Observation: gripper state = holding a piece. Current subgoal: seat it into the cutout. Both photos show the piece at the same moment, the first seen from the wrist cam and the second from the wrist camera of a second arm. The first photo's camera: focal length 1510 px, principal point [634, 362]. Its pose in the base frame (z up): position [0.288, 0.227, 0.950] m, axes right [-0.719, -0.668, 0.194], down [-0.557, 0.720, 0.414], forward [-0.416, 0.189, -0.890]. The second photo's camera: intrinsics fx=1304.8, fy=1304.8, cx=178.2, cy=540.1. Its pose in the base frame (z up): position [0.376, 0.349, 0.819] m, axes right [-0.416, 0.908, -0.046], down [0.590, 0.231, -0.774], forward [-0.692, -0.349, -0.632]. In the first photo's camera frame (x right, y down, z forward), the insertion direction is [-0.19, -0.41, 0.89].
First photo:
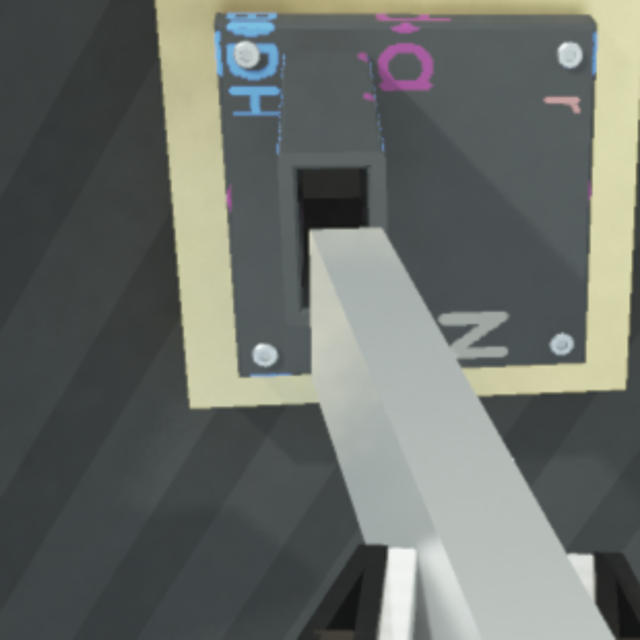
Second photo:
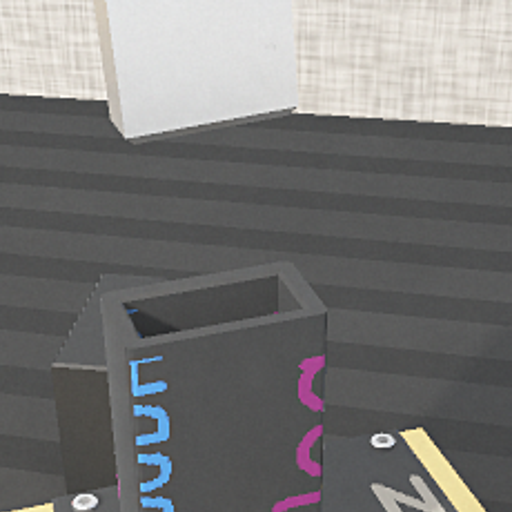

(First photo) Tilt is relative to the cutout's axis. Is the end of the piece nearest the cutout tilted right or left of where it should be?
left
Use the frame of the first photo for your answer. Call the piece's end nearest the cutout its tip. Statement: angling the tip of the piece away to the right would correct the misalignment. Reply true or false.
true
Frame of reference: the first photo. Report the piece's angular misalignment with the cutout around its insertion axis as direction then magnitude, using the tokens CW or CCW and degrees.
CW 2
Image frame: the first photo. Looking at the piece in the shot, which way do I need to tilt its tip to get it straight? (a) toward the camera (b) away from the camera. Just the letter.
a
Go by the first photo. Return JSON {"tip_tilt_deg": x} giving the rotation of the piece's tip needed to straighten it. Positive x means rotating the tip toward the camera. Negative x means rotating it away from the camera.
{"tip_tilt_deg": 2}
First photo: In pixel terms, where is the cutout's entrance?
[334, 240]
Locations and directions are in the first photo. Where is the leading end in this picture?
[345, 301]
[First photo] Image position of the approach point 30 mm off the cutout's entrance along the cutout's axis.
[339, 319]
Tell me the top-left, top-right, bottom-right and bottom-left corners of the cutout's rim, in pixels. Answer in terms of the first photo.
[296, 170], [368, 169], [371, 307], [302, 310]
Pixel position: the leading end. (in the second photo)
[204, 122]
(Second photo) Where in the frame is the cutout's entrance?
[212, 302]
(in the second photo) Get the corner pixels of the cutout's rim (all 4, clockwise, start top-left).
[122, 299], [278, 271], [304, 306], [141, 336]
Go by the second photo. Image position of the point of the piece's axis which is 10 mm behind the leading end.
[194, 36]
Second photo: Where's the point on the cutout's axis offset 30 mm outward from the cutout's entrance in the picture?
[204, 74]
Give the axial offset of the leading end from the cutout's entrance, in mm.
24.0 mm
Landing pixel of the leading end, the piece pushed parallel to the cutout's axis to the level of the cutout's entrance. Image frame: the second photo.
[210, 299]
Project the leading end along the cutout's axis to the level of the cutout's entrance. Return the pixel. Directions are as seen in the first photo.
[341, 240]
